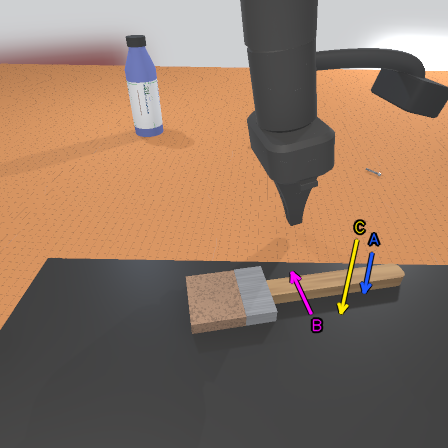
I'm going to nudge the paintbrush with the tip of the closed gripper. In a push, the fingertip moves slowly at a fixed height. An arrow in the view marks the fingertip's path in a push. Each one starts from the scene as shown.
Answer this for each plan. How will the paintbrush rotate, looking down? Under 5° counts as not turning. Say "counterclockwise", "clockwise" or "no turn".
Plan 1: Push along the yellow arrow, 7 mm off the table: clockwise
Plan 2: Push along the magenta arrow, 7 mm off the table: counterclockwise
